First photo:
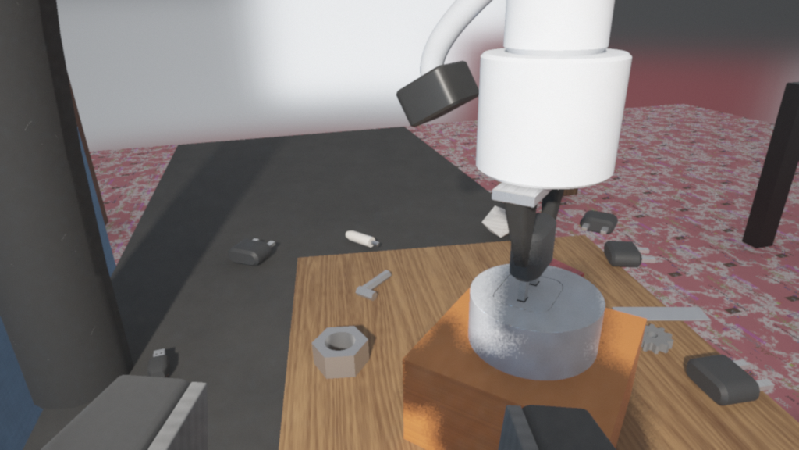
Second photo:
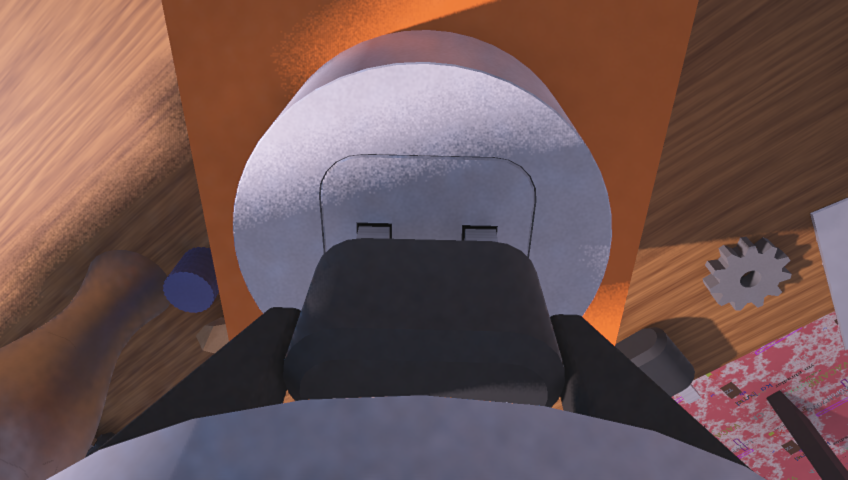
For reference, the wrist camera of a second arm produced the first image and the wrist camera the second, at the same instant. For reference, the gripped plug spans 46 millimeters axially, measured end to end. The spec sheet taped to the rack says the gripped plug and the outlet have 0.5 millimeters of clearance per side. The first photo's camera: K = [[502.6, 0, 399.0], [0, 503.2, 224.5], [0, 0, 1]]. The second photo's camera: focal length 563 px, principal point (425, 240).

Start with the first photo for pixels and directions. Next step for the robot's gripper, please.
It's lined up and straight, so slide it straight in.
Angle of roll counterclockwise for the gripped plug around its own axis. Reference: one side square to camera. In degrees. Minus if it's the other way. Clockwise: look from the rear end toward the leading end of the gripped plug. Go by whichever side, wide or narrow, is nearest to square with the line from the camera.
-16
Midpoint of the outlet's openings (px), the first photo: (528, 290)
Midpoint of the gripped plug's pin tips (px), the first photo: (528, 290)
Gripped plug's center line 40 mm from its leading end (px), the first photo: (534, 231)
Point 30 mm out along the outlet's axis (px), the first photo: (532, 247)
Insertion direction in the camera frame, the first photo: [0.02, 0.92, 0.40]
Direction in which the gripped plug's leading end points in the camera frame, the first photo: [0.02, 0.92, 0.40]
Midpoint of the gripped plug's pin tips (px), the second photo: (427, 235)
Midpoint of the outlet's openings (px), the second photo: (426, 234)
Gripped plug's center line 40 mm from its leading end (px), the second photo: (424, 367)
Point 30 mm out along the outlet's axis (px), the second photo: (424, 324)
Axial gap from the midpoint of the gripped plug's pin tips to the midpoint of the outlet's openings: 0.2 mm
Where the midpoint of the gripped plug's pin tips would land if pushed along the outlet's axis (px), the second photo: (427, 234)
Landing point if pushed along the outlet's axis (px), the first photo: (528, 290)
